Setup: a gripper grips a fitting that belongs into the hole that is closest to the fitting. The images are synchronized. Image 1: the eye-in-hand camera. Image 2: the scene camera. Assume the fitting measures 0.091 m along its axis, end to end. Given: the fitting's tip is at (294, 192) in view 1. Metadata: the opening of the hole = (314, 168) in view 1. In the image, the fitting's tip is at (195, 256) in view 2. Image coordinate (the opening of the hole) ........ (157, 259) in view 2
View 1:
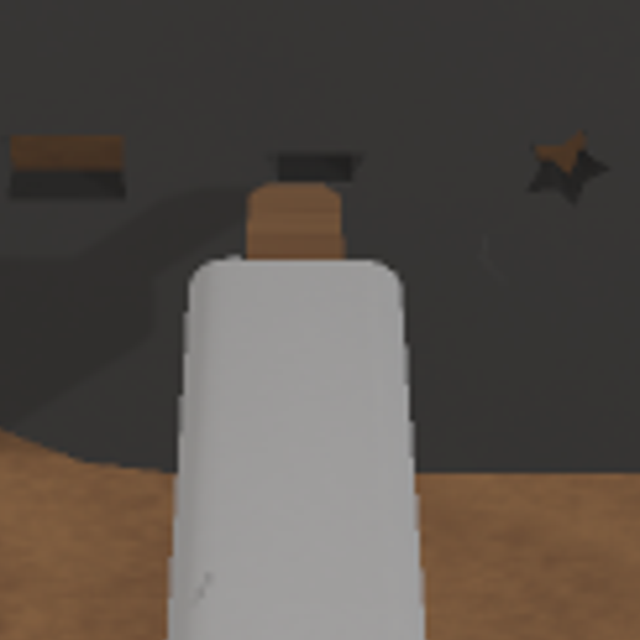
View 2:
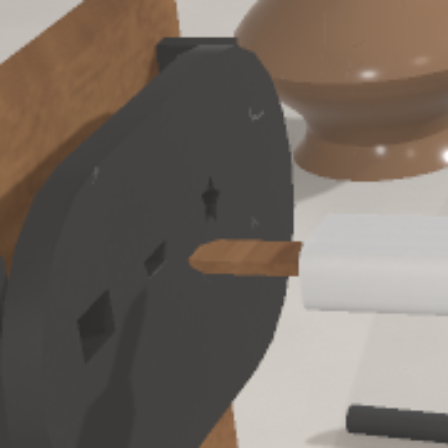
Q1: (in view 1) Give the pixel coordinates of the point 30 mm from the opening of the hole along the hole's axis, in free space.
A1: (319, 465)
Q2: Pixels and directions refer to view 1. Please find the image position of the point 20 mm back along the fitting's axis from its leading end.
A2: (295, 387)
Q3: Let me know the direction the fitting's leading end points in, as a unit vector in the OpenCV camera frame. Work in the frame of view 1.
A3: [0.00, -0.63, 0.78]
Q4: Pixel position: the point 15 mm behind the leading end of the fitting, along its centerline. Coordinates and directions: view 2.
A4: (340, 261)
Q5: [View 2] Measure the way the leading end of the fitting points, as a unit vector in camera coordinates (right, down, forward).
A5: [-0.95, -0.05, 0.31]
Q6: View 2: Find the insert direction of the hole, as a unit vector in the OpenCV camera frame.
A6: [-0.95, -0.05, 0.31]
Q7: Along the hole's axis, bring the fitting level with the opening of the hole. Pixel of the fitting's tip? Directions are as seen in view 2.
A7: (151, 255)
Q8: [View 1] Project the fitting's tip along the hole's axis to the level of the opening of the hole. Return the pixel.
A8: (294, 153)
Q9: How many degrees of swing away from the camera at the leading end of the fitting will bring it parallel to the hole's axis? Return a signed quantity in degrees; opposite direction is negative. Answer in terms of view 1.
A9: 0
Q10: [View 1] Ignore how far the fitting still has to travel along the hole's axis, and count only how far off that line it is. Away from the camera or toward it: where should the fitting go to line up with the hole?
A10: Away from it
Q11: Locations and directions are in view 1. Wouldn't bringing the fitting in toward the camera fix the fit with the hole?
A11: No
